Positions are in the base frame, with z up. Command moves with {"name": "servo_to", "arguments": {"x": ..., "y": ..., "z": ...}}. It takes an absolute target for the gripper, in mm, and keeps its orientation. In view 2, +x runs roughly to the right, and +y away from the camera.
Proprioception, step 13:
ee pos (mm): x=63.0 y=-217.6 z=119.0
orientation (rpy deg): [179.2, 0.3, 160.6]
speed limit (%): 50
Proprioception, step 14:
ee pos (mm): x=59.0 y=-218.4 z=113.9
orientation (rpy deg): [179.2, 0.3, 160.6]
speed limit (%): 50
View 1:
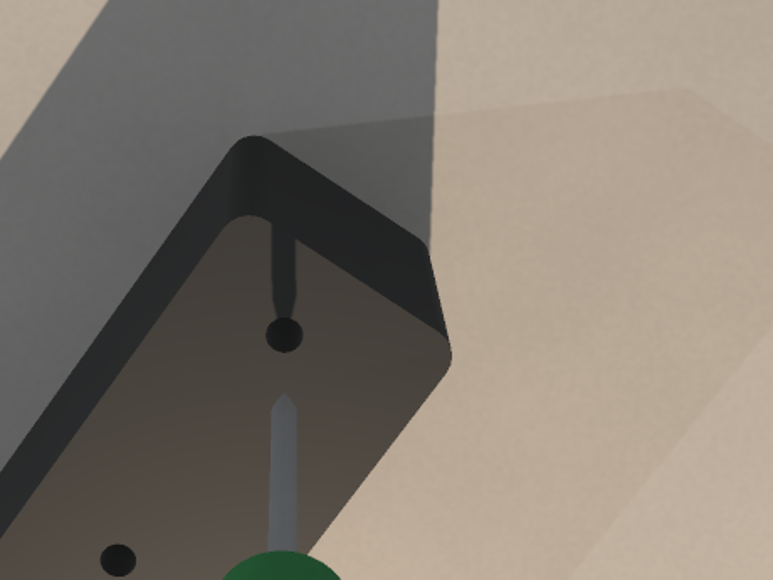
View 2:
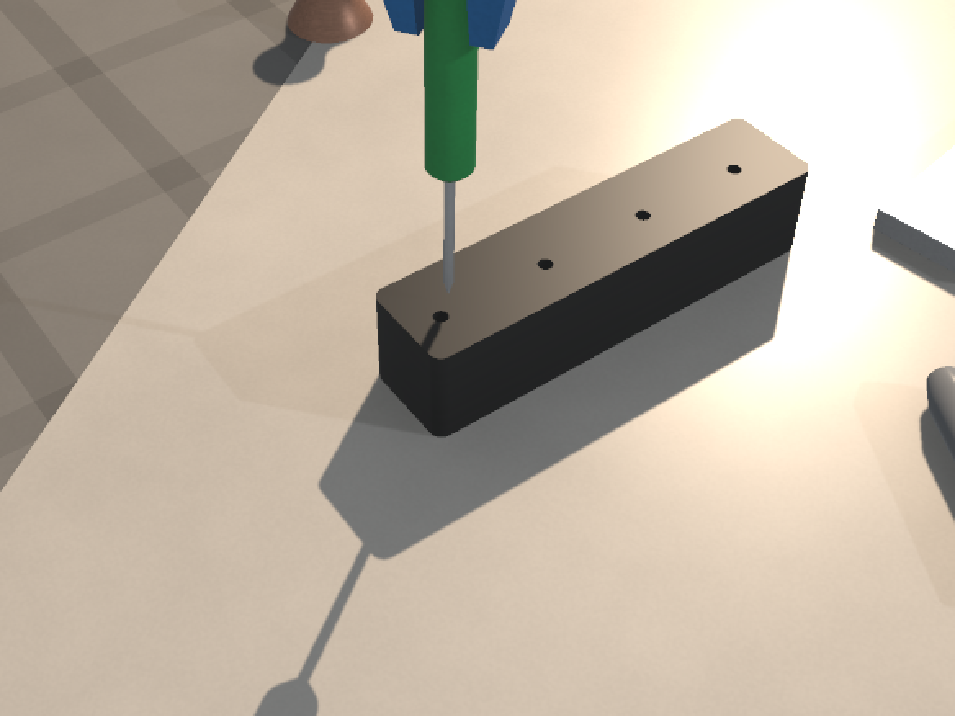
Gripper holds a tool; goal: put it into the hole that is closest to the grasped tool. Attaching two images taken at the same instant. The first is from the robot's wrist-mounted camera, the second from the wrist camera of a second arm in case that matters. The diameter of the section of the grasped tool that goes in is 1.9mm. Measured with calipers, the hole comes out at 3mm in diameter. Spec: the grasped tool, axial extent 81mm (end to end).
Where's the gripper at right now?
x=59.0 y=-218.4 z=113.9
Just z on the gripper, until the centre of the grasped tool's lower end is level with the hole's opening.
{"name": "servo_to", "arguments": {"x": 59.0, "y": -218.4, "z": 111.3}}
